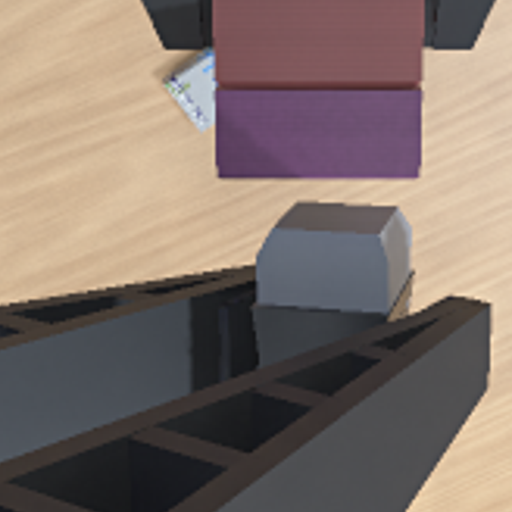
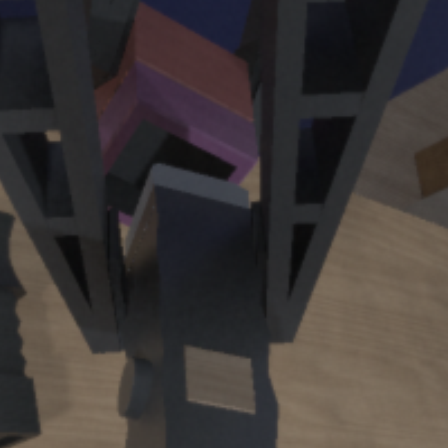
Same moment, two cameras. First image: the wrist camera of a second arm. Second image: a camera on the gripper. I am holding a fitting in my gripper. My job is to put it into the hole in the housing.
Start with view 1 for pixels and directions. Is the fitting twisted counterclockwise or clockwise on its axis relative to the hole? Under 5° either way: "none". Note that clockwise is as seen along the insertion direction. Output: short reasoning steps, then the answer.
Across its tip, its midline runs from x=284, y=214 to x=389, y=220
Matched to the hole, that would run from x=283, y=217 to x=389, y=217
So it's rolled about 13° counterclockwise
Answer: counterclockwise
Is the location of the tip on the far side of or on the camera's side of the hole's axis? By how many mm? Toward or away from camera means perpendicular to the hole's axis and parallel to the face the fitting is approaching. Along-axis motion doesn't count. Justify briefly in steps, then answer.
View 1: tip at x=336, y=217, hole at x=318, y=157
View 2: tip at x=184, y=204, hole at x=163, y=182
Let g be the gap along the axis, d the offset away from view 1's camera, and s the offset to the right in view 1
s ≈ 1.9 mm
In view 1 it looks 6.0 mm out along the axis: 0.97 g - 0.23 d = 6.0
In view 2 it looks 2.9 mm out along the axis: 0.63 g + 0.66 d + 0.41 s = 2.9
Solving: g = 5.7 mm, d = -2.2 mm
Answer: 2.2 mm to the camera's side
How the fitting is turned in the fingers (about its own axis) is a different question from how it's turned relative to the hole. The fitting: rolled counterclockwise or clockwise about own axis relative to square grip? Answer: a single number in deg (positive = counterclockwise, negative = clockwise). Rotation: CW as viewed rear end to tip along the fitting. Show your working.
Across its tip, its midline runs from x=284, y=214 to x=389, y=220
Square in the fingers, that would run from x=292, y=209 to x=381, y=225
So it's rolled about 21° clockwise
Answer: -21
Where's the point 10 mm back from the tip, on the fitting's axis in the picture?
x=336, y=310
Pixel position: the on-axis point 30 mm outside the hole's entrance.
x=318, y=428
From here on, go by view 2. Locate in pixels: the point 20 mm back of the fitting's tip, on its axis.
x=190, y=309
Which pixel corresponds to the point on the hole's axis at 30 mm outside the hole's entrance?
x=170, y=339
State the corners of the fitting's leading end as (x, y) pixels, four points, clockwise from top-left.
x=158, y=163, x=234, y=183, x=207, y=242, x=135, y=224
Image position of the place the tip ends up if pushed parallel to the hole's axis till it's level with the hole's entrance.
x=182, y=177
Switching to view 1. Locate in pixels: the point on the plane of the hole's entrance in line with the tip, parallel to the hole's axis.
x=336, y=162
